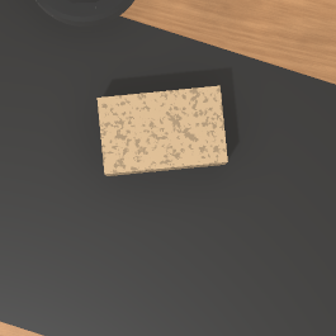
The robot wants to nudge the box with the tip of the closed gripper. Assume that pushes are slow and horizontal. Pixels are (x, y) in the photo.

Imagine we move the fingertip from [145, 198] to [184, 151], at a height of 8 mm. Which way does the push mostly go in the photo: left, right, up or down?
up

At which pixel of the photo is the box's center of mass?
[162, 131]

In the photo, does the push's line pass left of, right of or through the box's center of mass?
Right of it

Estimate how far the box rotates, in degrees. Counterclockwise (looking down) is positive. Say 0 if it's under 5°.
20
